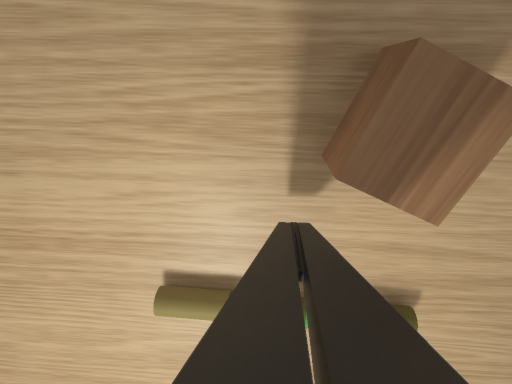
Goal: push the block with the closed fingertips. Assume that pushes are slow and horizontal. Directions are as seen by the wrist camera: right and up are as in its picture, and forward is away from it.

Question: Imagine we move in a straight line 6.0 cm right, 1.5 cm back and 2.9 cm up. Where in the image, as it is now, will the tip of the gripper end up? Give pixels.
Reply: (446, 161)

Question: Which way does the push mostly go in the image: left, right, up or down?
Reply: right

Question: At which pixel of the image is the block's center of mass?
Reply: (408, 133)

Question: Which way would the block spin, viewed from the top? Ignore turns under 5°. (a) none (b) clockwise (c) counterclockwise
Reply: c

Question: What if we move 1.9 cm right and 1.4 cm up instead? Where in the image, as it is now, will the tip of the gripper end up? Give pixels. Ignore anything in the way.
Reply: (335, 197)

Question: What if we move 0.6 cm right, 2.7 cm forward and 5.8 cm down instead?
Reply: (298, 326)

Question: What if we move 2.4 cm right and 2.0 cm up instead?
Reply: (346, 183)

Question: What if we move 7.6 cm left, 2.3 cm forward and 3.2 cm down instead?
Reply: (147, 279)
